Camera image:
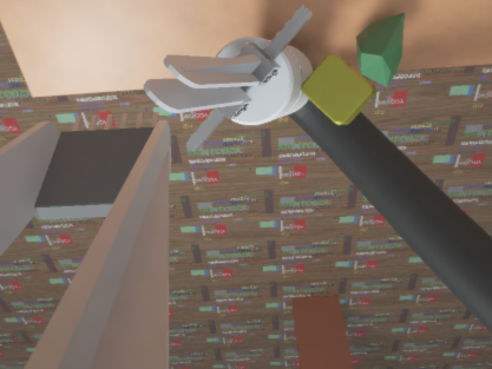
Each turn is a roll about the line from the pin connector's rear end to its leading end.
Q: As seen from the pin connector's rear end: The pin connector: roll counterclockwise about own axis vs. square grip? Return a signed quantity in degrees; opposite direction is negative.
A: 3
